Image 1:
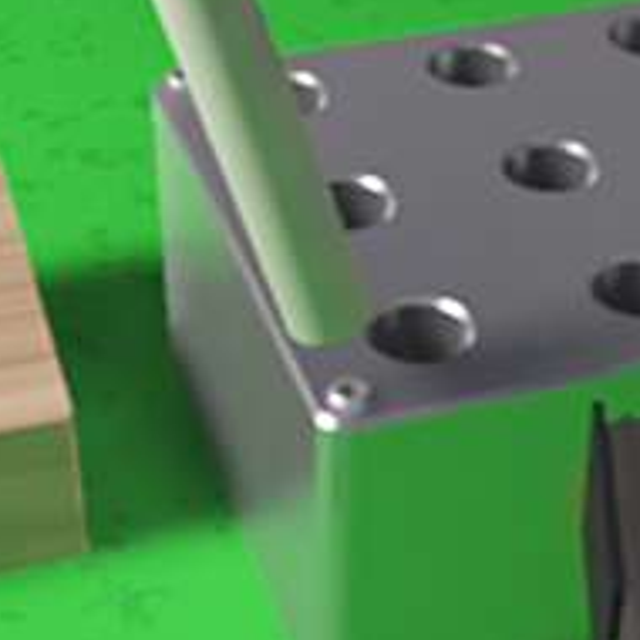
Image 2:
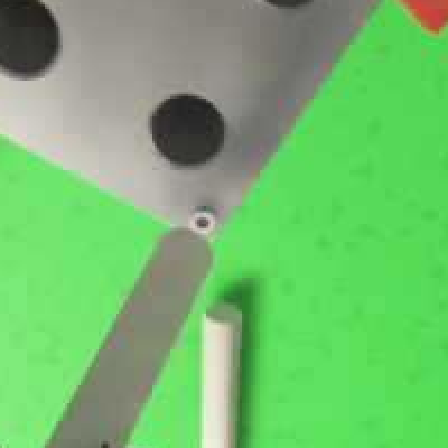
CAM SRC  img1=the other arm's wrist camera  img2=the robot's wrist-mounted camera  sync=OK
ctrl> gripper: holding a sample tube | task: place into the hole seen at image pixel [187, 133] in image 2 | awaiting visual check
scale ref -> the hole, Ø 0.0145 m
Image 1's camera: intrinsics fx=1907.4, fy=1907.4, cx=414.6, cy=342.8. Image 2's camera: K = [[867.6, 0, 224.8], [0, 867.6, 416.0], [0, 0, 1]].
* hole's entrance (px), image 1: x=419, y=329
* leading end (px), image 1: x=332, y=322
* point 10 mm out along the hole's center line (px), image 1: x=421, y=272
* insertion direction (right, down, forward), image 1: [-0.02, 0.79, 0.61]
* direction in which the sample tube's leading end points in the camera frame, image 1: [0.29, 0.80, 0.52]
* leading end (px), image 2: x=187, y=249
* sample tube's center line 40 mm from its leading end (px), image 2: x=112, y=395
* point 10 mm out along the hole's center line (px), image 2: x=186, y=156
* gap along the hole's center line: 11.8 mm
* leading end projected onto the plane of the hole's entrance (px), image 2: x=189, y=219
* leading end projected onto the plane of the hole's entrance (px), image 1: x=333, y=391
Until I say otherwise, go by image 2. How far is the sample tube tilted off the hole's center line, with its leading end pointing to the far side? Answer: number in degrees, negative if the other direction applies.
-10
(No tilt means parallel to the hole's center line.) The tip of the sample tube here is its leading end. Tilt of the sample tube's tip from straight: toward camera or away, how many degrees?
Toward, 10°
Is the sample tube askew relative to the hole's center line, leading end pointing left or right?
right
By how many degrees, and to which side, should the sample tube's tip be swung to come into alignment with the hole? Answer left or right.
16 degrees, left
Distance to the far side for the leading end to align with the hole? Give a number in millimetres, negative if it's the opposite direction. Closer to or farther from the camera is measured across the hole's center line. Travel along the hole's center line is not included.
-18.7
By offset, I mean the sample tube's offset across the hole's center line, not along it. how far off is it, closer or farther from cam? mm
farther, 18.7 mm
